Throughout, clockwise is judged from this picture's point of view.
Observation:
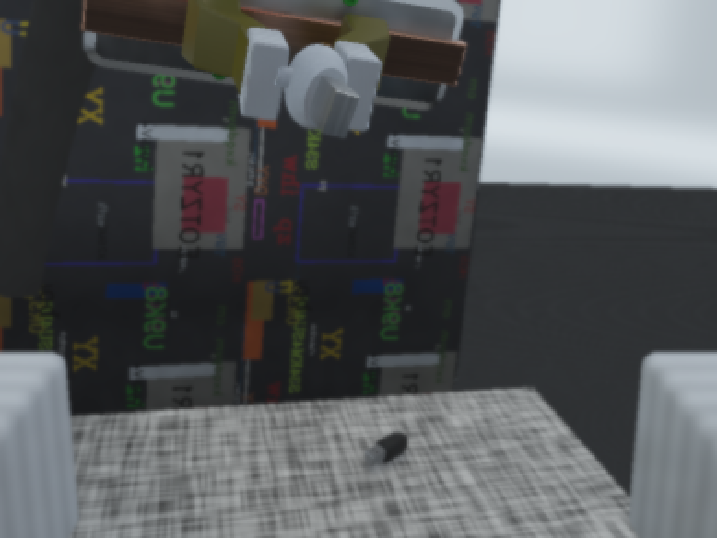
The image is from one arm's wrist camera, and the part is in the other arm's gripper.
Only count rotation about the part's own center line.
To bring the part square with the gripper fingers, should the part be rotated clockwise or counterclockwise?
counterclockwise
